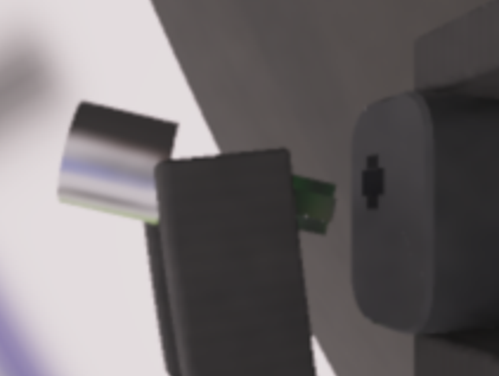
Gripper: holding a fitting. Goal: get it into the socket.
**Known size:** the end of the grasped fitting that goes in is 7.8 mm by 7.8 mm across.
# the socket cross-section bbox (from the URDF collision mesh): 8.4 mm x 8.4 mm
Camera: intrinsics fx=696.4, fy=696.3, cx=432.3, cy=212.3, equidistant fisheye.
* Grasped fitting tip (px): x=328, y=209
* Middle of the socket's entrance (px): x=372, y=181
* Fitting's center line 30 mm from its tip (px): x=131, y=165
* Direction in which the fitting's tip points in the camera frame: [0.91, 0.21, 0.36]
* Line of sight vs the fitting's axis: 77.0°
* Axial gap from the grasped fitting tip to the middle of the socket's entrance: 8 mm
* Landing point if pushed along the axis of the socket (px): x=375, y=210
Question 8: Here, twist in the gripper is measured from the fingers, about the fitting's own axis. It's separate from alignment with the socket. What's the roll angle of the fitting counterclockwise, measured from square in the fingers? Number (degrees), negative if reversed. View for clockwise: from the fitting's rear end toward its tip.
-2.6
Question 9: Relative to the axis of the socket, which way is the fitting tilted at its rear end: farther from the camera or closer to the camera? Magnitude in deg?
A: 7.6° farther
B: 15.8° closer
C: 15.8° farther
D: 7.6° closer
A
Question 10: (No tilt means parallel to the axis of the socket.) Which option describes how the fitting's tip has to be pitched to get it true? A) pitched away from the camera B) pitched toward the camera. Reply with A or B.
A
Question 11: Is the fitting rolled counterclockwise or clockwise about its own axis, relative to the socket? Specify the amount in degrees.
Clockwise, 1.8°
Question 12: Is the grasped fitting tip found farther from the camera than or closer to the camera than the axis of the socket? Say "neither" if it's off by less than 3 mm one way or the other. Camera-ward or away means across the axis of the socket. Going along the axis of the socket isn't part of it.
neither
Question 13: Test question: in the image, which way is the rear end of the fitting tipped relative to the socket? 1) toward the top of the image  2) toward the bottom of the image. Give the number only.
1
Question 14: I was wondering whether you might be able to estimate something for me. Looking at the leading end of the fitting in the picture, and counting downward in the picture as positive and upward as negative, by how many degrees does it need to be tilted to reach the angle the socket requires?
-12.0°
